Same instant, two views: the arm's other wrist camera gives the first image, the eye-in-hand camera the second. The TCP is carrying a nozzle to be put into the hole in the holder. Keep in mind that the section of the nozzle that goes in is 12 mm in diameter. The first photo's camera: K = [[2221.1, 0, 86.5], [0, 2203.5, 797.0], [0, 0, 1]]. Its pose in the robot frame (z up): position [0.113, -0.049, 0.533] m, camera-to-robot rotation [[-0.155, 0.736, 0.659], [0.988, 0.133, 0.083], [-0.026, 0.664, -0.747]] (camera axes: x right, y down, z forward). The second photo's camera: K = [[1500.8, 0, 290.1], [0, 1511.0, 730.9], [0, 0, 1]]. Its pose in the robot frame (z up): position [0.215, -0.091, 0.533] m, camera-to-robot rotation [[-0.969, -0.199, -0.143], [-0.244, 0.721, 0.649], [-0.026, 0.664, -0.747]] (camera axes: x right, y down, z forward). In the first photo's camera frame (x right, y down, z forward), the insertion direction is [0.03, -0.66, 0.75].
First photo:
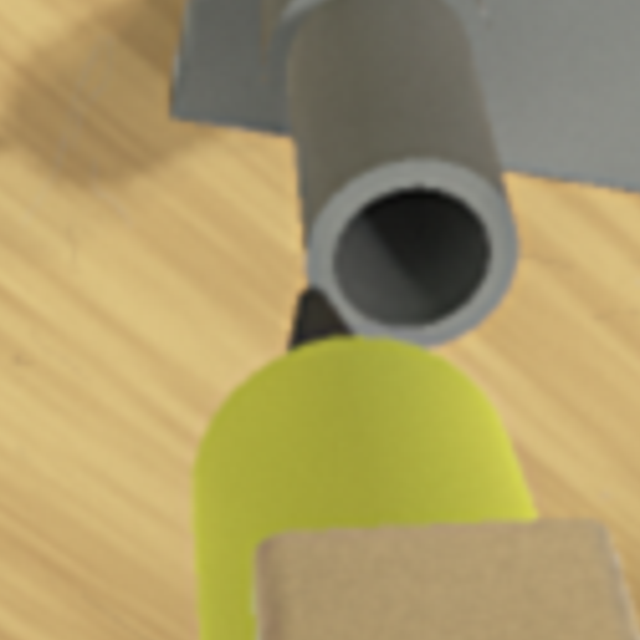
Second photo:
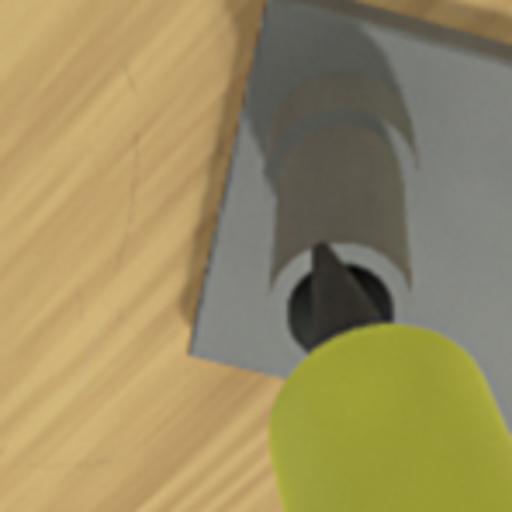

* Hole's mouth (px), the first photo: (411, 259)
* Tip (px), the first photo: (312, 300)
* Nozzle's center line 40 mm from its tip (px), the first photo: (356, 511)
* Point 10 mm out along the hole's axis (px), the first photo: (422, 321)
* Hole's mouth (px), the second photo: (340, 314)
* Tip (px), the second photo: (322, 252)
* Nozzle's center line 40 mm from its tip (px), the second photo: (386, 449)
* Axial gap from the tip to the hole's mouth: 1.5 mm
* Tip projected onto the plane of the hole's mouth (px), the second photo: (322, 246)
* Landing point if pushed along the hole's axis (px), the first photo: (311, 290)
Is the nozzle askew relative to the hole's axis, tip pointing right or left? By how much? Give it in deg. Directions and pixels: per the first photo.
Left, 2.5°
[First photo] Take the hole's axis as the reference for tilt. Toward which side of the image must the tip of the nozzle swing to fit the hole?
Right
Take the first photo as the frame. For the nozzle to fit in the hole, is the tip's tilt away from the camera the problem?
Yes
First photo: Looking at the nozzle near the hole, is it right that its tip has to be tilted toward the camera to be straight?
Yes
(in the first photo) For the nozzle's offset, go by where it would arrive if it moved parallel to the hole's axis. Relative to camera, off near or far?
Far
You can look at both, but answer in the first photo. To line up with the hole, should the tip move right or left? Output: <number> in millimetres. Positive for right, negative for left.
8.2
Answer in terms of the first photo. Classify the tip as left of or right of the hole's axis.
Left
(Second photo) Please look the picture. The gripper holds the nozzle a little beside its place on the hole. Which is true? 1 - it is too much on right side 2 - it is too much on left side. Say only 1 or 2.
2
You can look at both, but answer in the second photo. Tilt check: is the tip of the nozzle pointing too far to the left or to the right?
left
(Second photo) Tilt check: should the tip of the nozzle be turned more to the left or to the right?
right
